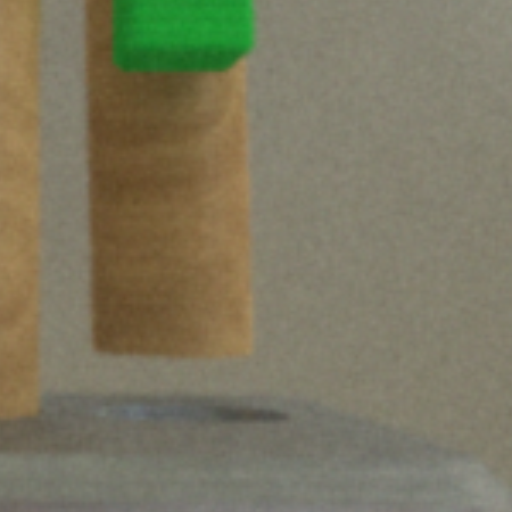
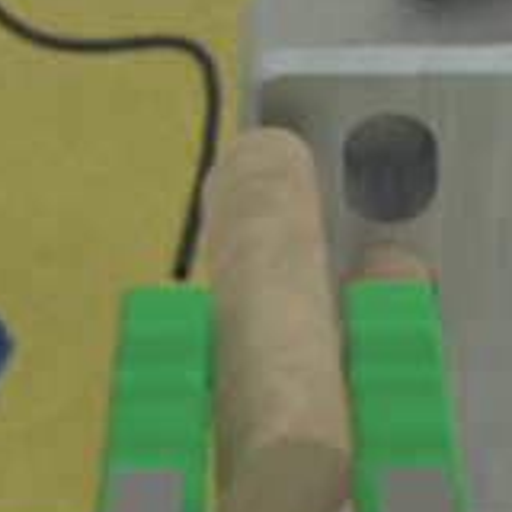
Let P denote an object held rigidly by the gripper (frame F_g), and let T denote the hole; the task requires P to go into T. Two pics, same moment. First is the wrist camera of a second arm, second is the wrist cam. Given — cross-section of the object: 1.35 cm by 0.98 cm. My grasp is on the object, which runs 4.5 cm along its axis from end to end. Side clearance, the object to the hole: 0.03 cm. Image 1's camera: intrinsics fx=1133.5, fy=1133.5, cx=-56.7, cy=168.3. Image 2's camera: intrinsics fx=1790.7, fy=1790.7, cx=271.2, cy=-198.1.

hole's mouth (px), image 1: (186, 413)
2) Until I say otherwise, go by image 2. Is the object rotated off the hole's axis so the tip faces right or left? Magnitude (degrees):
3° left
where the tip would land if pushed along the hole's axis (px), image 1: (171, 394)
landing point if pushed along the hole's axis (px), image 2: (257, 159)
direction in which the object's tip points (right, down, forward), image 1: [0.01, 1.00, -0.05]
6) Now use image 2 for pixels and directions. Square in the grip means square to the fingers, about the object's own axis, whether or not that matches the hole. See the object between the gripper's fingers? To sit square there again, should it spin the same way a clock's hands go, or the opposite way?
It should spin the opposite way to a clock's hands, by 31°.
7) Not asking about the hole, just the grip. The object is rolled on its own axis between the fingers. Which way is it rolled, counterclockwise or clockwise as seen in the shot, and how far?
Clockwise, 31°
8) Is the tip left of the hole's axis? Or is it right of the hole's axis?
left
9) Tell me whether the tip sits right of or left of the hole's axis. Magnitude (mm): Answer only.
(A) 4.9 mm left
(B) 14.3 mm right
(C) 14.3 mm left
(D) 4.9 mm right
C
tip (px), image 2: (256, 179)
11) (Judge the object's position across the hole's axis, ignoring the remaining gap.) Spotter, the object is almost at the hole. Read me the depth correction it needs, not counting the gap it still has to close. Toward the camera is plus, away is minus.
-2.1 mm
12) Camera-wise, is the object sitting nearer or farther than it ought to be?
nearer
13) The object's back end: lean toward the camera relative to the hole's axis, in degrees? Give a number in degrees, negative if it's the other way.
-2
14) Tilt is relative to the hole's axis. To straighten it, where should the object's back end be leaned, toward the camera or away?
It should be leaned toward the camera.
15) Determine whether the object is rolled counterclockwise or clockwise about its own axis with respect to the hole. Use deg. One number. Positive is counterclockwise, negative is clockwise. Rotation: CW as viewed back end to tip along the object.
-31
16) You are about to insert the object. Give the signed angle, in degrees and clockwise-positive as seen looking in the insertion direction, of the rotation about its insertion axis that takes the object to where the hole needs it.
-31°
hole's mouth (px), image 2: (389, 169)
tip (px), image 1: (170, 350)
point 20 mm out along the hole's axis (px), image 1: (183, 134)
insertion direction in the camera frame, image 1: [-0.01, 0.99, -0.10]
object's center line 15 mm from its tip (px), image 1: (166, 171)
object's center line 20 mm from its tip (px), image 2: (268, 301)
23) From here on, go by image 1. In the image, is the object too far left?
Yes
